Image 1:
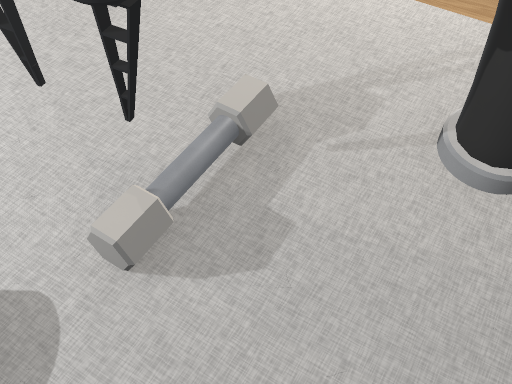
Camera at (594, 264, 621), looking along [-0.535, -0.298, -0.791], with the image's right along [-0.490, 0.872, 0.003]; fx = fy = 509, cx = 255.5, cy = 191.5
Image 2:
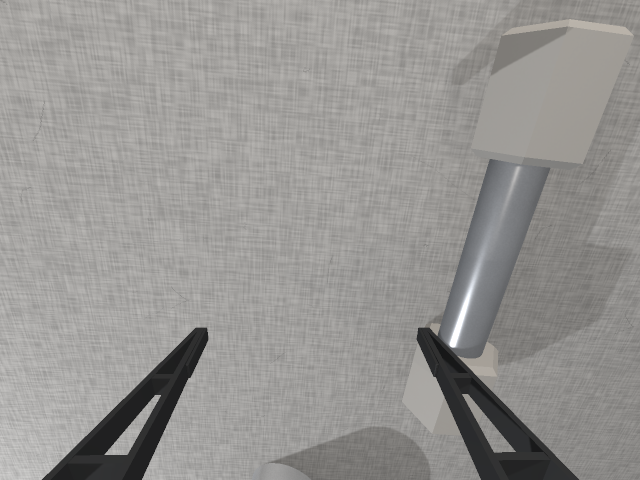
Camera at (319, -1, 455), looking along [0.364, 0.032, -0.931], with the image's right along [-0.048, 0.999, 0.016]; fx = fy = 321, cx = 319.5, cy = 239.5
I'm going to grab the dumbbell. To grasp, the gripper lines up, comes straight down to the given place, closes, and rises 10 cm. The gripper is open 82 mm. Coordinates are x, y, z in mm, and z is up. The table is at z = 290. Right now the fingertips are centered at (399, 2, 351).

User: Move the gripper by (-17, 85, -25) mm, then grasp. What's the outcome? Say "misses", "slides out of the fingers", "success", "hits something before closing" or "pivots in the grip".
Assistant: misses

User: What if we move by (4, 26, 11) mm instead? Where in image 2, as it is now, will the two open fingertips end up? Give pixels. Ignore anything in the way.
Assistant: (271, 364) and (494, 364)
